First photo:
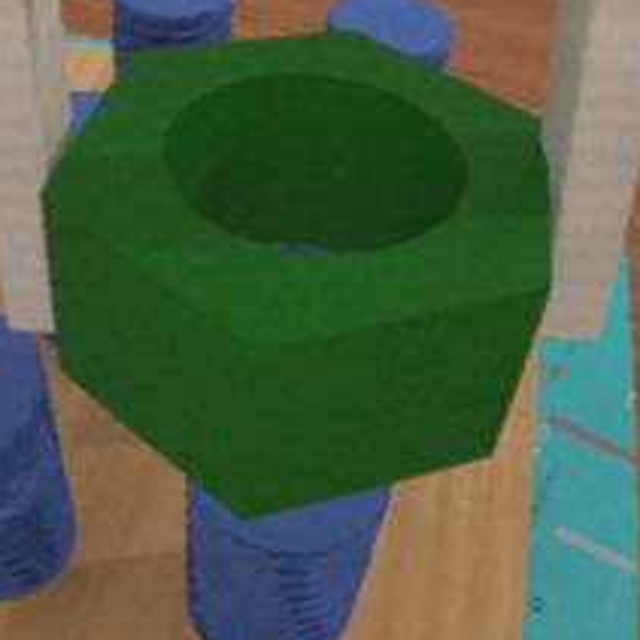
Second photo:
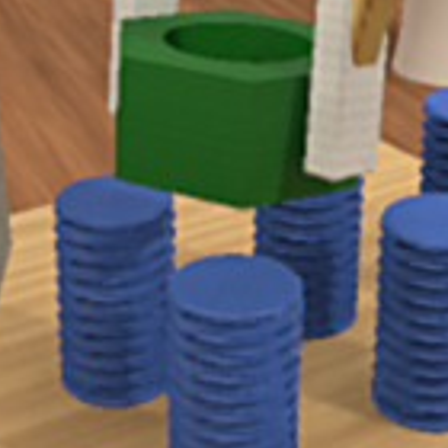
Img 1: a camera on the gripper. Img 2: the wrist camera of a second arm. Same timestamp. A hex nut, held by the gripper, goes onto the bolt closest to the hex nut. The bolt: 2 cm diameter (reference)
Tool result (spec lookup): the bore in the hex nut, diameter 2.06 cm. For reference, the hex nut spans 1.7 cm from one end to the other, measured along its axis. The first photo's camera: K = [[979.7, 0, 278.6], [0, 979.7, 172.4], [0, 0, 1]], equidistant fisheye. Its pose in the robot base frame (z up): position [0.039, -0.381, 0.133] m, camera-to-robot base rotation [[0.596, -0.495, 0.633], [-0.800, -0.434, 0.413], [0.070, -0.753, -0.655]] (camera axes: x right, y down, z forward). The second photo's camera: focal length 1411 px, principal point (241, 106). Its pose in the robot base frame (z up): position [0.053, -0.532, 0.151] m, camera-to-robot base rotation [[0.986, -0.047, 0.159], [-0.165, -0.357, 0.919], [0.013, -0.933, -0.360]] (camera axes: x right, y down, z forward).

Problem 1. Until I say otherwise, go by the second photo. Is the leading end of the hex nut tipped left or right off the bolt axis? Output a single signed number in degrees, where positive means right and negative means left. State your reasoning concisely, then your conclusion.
Leading end at (231, 160)
10 mm back along its center line: (235, 91)
If it were straight, that would be at (231, 92)
The difference has a component of 4.0 px right
At about 7.38 px/mm, that's 4.0 / 7.38 = 0.5 mm
Its top leans asin(0.5 / 10) = 3° that way, so its leading end points left
=> -3
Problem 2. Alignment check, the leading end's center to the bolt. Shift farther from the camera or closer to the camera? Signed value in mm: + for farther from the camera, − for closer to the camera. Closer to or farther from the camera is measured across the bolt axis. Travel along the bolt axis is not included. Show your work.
The second photo: leading end at (231, 160), bolt at (235, 282)
The first photo: leading end at (295, 330), bolt at (291, 457)
Let g be the gap along the axis, d the offset away from the second photo's camera, and s the offset to the right in the second photo
s ≈ -0.8 mm
In the second photo it looks 16.7 mm out along the axis: 0.88 g + 0.47 d = 16.7
In the first photo it looks -1.2 mm across the axis (right is positive): -0.78 d + 0.62 s = -1.2
Solving: g = 18.5 mm, d = 0.9 mm
=> -0.9
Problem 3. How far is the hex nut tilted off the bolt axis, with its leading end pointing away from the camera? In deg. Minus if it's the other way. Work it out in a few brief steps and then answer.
If it were straight, the hex nut would be seen about 67° from end-on
It's seen about 70° from end-on
Its top leans 70 - 67 = 3° farther from the camera, so its leading end points closer to the camera
=> -3
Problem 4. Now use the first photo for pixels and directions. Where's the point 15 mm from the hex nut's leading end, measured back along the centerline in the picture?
(312, 176)
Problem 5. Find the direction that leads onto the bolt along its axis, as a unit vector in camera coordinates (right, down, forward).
[-0.07, 0.75, 0.65]
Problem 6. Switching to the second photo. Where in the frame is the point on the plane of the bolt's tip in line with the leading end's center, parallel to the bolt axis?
(229, 279)
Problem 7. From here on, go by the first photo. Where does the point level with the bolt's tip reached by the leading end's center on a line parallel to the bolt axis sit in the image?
(278, 456)
